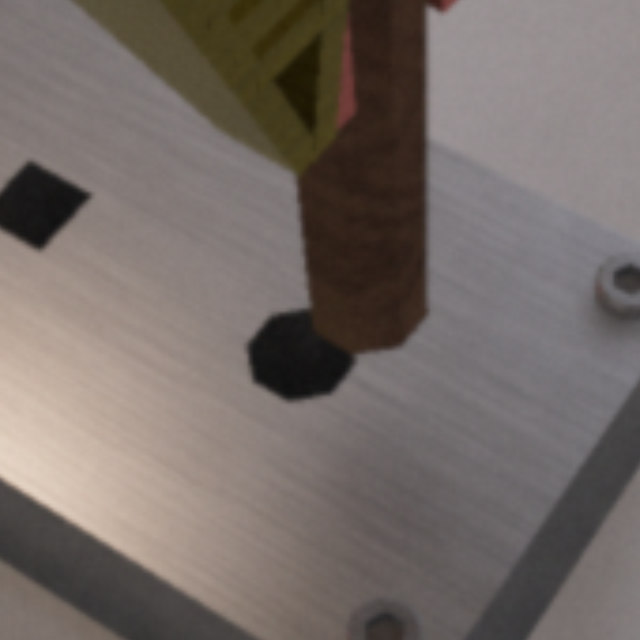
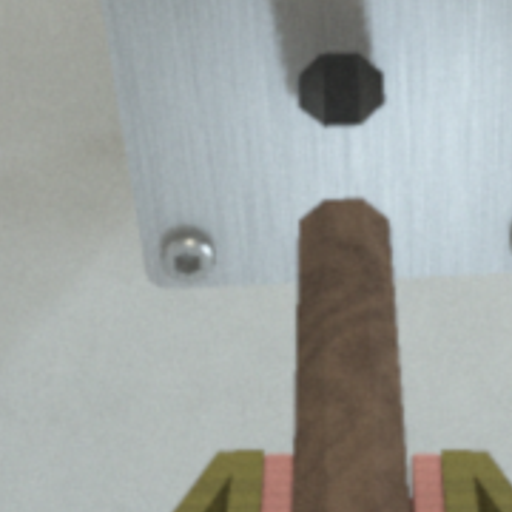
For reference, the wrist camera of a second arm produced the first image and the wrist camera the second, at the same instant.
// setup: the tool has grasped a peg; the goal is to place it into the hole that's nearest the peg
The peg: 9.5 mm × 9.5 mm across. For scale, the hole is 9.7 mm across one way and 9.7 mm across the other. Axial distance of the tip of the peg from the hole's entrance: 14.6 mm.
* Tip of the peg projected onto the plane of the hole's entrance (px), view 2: (342, 150)
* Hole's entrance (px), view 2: (340, 90)
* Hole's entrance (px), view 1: (301, 353)
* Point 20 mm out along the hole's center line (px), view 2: (343, 199)

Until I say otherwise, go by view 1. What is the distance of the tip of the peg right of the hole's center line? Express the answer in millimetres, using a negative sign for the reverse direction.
6.2

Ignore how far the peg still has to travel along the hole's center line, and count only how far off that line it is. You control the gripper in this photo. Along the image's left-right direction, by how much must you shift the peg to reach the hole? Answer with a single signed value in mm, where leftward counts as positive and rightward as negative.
+6.2 mm
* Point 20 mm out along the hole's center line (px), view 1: (285, 225)
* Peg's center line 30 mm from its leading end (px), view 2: (349, 449)
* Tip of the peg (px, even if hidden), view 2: (344, 230)
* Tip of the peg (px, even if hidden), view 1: (368, 308)
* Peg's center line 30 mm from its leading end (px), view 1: (354, 67)

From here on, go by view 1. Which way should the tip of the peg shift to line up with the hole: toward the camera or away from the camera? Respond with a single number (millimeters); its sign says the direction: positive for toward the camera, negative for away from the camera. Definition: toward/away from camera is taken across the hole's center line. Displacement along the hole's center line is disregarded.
-5.3

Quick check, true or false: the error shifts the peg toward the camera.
True
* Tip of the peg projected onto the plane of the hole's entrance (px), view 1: (373, 396)
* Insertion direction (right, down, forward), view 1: [0.01, 0.54, 0.84]
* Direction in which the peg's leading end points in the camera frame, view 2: [-0.02, -0.54, 0.84]
